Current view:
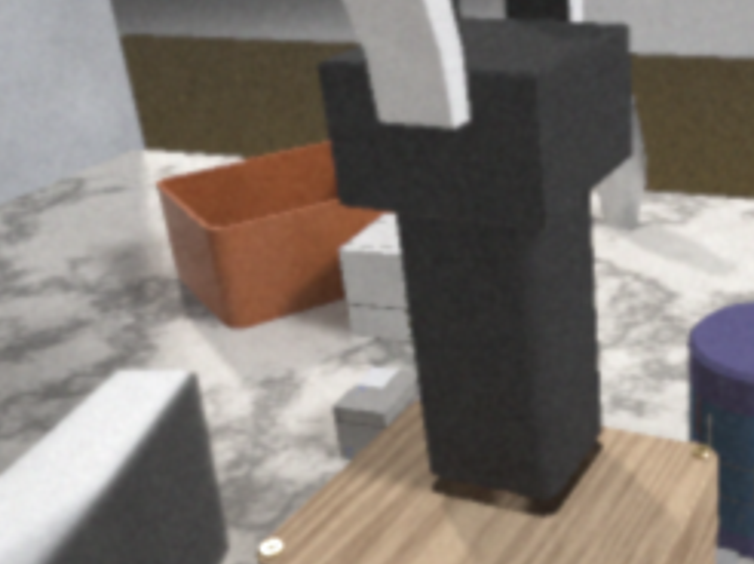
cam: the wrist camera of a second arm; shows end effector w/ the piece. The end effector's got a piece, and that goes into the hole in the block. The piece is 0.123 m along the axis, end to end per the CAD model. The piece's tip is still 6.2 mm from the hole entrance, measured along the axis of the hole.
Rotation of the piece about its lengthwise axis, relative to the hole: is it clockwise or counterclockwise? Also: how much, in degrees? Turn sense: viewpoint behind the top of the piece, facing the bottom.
0°
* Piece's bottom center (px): (518, 448)
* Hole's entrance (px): (519, 466)
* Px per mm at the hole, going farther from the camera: 1.9
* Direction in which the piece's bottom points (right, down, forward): [0.04, 0.90, 0.42]
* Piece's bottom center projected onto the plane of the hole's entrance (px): (519, 466)
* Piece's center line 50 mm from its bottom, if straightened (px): (505, 300)
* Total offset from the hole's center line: 0 mm
